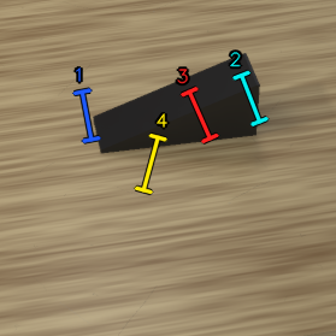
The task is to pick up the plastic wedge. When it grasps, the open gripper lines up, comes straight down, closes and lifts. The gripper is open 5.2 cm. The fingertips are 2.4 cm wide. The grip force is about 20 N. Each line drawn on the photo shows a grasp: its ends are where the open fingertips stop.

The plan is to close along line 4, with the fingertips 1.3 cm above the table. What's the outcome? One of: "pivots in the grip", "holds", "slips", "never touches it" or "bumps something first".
bumps something first
